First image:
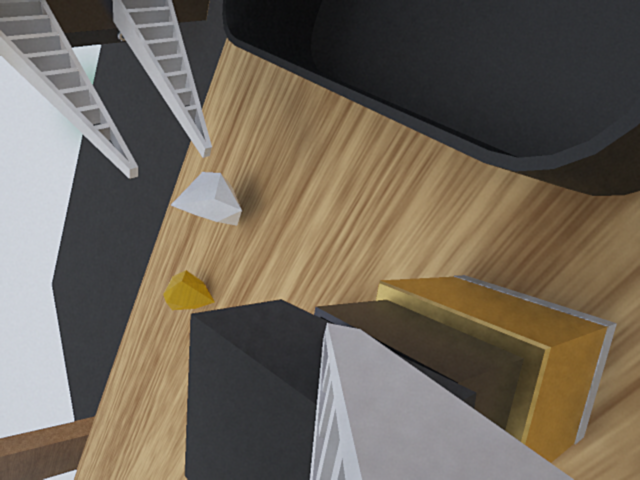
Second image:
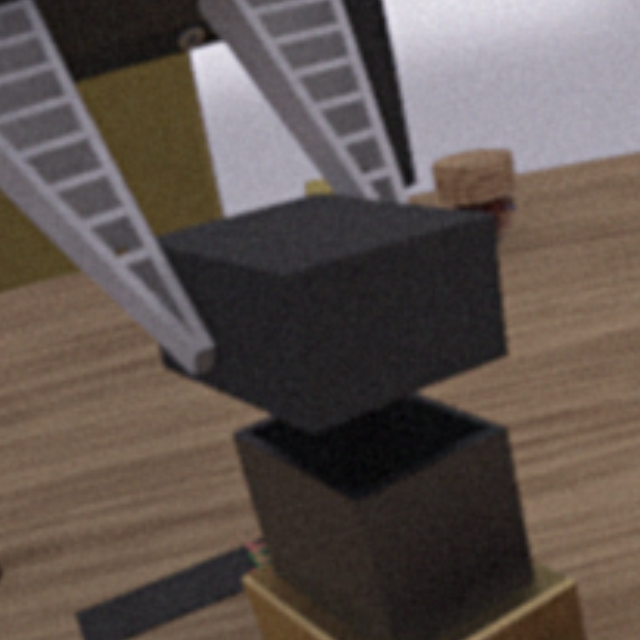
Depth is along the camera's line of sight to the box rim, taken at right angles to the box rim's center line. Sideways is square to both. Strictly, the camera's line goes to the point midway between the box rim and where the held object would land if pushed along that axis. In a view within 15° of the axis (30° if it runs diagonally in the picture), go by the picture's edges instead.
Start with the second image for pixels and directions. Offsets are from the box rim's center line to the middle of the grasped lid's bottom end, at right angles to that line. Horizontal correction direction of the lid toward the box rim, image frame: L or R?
R
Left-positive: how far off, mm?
2.6 mm
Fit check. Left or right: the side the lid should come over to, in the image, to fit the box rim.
Right
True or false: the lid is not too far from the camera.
False
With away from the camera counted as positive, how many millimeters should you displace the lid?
-4.2 mm
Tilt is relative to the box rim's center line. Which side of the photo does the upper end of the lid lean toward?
The right.
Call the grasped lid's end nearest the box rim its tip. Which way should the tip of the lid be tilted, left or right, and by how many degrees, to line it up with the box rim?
Right, 4 degrees
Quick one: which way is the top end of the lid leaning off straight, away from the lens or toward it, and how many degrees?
Away from the lens, 2°
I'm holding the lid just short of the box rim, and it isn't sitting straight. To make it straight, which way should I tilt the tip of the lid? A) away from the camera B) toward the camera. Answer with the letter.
A
